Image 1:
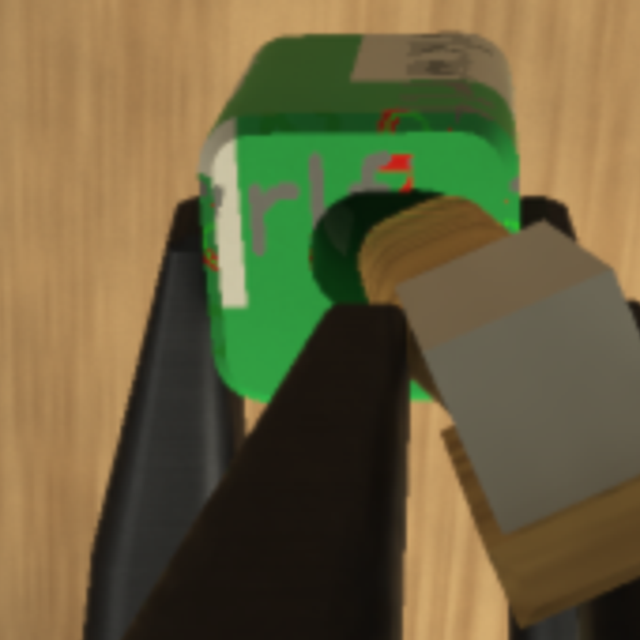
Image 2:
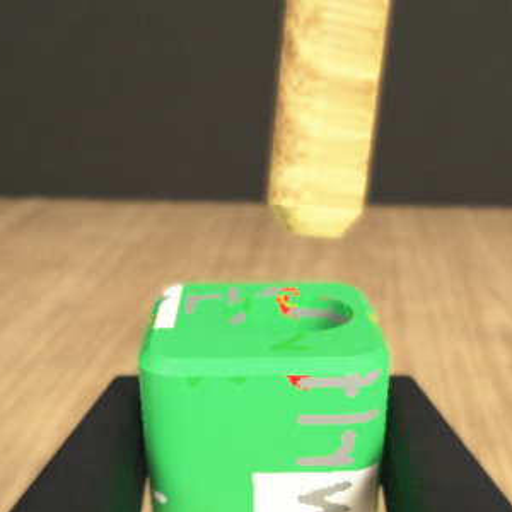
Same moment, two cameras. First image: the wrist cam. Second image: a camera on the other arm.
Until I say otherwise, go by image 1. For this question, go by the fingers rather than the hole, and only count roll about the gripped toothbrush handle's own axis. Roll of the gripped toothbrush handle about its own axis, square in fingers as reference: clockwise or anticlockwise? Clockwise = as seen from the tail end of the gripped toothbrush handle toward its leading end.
Anticlockwise
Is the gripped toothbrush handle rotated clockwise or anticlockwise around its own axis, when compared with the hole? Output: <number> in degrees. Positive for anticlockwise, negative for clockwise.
22
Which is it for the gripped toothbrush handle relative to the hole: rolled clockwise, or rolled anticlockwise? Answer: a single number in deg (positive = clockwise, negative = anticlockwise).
-22
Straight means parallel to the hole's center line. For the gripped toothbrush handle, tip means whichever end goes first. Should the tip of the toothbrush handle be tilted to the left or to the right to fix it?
The tip should be tilted to the right.
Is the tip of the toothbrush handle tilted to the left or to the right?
The tip is tilted to the left.
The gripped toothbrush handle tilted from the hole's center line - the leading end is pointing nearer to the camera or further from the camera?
Further
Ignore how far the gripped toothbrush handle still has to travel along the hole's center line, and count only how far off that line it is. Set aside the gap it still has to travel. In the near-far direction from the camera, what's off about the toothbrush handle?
It's too near the camera.
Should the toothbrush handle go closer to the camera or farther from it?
Farther
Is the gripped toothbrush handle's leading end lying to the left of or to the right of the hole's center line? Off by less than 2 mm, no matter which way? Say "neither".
Right
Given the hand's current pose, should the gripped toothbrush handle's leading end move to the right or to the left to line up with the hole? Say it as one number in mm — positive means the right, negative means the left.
-3.0
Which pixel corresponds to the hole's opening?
(397, 255)
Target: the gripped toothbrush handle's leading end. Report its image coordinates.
(426, 249)
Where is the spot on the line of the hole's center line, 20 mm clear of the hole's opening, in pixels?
(389, 317)
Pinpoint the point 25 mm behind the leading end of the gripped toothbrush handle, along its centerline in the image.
(446, 280)
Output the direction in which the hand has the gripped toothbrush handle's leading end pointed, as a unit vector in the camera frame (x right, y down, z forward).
[-0.11, -0.21, 0.97]
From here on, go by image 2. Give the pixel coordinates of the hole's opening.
(288, 312)
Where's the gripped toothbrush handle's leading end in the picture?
(311, 234)
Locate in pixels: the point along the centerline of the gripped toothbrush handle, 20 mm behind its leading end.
(327, 96)
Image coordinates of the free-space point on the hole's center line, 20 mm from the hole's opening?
(290, 181)
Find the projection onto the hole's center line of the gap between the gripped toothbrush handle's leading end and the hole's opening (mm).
11.1
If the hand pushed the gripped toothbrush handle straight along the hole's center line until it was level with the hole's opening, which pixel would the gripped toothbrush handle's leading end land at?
(310, 302)
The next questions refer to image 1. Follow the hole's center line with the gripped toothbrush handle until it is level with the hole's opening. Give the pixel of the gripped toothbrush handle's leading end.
(428, 218)
